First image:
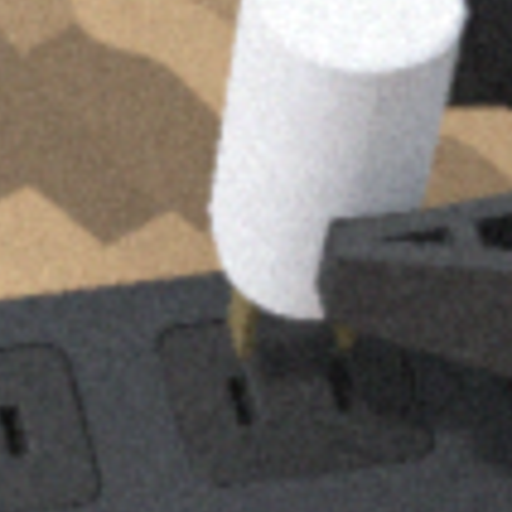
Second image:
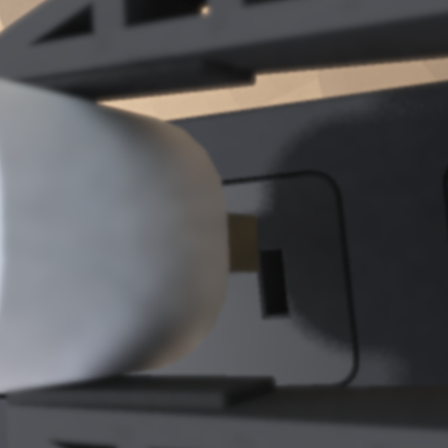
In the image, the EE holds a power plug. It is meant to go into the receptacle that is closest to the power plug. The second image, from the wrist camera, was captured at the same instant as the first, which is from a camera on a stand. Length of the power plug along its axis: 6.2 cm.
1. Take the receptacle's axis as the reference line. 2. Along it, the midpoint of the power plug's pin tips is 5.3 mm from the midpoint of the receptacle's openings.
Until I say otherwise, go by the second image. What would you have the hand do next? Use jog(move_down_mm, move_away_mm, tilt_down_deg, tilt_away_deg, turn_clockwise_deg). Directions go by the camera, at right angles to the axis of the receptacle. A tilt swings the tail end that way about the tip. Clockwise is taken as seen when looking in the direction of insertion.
jog(4.8, 0.1, 3, 0, -2)
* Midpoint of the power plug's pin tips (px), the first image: [289, 336]
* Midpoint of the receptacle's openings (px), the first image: [293, 391]
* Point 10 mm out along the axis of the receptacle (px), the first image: [304, 344]
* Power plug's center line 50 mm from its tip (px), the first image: [342, 57]
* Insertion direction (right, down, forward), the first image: [0.01, 0.62, 0.79]
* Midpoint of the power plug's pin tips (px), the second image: [199, 246]
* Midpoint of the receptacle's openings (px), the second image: [221, 286]
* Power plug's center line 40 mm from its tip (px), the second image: [21, 237]
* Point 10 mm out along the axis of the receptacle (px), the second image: [187, 291]
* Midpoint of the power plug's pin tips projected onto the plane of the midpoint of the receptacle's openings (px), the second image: [217, 245]
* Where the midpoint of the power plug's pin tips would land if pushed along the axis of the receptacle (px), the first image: [283, 360]

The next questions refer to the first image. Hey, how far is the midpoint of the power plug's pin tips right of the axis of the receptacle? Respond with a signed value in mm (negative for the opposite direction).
-2.1

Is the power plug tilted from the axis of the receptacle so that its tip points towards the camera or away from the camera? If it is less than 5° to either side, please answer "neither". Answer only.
neither

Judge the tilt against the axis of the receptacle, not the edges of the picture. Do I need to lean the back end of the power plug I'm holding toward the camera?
Yes.
